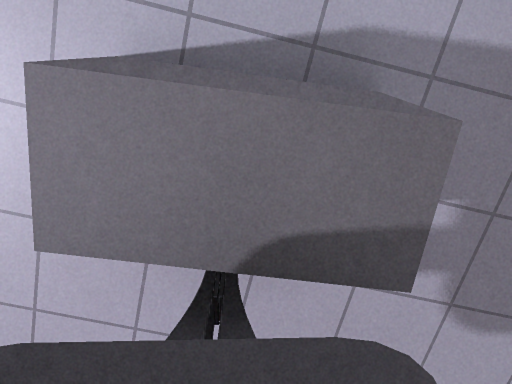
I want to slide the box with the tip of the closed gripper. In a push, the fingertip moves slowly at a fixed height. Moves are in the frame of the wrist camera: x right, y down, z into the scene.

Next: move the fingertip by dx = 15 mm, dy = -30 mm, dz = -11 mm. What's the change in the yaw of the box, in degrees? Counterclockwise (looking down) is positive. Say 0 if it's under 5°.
12

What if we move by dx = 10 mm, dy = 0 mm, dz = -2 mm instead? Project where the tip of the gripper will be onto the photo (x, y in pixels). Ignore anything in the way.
[255, 282]
